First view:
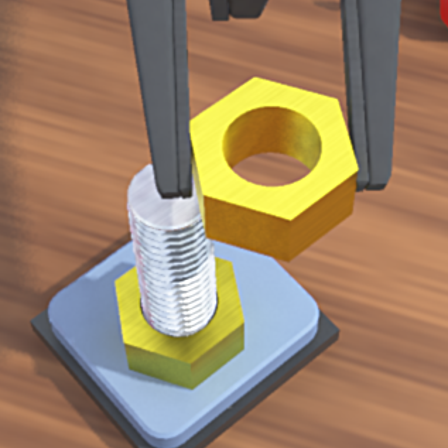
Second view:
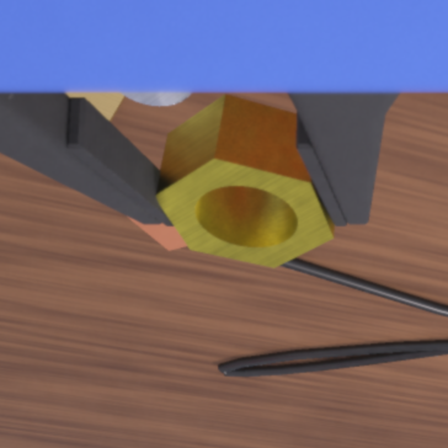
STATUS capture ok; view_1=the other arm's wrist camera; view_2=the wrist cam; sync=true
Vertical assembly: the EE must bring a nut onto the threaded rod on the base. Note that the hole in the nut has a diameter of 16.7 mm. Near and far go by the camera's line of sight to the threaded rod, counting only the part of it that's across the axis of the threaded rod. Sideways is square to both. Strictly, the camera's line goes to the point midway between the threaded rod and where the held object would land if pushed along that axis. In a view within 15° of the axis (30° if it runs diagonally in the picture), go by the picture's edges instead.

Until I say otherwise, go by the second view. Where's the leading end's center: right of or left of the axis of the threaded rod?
Right
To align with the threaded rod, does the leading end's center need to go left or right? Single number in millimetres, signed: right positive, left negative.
-19.7
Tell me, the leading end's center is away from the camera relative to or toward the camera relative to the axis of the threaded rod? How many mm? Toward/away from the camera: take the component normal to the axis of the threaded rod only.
Away, 0.9 mm
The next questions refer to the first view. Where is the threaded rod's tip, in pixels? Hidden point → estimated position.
[169, 192]
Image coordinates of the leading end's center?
[270, 191]
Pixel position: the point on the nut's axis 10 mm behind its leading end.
[271, 158]
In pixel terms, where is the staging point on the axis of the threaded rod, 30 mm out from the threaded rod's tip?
[159, 93]
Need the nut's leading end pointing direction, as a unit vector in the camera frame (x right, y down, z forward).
[-0.01, 0.57, 0.82]
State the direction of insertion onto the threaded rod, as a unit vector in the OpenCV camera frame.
[-0.01, 0.56, 0.83]
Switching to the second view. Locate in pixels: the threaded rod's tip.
[148, 76]
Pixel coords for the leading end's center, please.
[256, 154]
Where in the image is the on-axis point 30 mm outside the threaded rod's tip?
[116, 219]
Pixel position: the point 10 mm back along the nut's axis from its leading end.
[249, 200]
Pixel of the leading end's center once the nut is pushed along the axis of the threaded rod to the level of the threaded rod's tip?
[262, 107]
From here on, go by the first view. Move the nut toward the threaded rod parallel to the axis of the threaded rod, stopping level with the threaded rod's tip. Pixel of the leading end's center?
[269, 224]
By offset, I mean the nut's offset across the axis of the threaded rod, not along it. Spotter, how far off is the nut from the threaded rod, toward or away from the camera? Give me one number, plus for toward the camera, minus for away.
+7.4 mm
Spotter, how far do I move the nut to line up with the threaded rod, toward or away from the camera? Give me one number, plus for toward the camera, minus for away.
-7.4 mm
